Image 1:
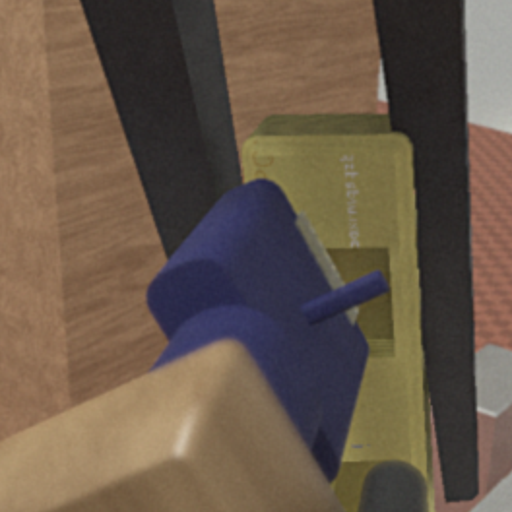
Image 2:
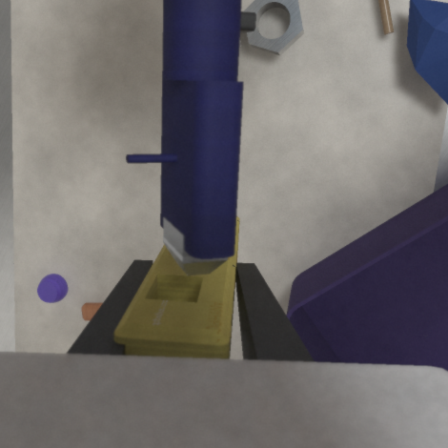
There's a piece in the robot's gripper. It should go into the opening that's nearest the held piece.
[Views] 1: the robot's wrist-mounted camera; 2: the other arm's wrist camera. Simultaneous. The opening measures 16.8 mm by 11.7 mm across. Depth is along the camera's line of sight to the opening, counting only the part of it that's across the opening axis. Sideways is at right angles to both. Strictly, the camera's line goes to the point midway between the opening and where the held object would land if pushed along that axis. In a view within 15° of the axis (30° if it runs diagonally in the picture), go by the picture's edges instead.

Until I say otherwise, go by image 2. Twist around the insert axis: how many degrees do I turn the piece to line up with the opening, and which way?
24.3°, clockwise
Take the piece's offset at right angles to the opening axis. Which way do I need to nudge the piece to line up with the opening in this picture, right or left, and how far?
Left, 3.9 mm
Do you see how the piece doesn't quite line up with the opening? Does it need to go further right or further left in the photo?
It needs to go further left.
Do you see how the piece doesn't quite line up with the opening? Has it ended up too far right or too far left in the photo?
It's ended up too far right.
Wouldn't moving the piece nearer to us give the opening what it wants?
No
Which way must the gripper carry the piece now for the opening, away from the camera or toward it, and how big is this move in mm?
Away from the camera, 9.0 mm.
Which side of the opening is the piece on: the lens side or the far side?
the lens side
